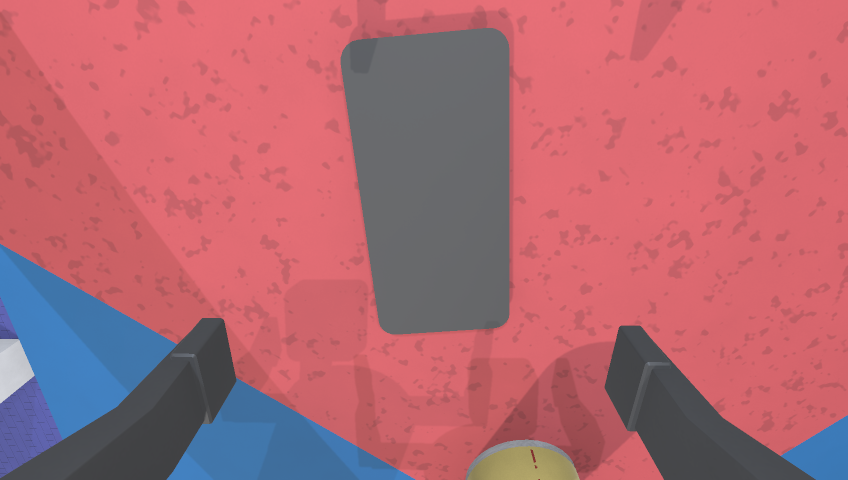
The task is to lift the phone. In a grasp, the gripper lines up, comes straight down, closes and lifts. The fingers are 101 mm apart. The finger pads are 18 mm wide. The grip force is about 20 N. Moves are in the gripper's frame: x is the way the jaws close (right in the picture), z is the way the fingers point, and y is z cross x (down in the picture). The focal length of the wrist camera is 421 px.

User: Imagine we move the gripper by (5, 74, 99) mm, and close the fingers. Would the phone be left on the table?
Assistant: Yes

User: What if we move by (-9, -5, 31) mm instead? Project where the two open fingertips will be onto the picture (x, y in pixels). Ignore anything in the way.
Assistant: (242, 275) and (548, 281)

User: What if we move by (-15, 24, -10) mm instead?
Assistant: (174, 445) and (552, 452)

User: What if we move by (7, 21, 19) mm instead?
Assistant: (287, 365) and (595, 371)

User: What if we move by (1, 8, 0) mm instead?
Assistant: (239, 376) and (608, 382)
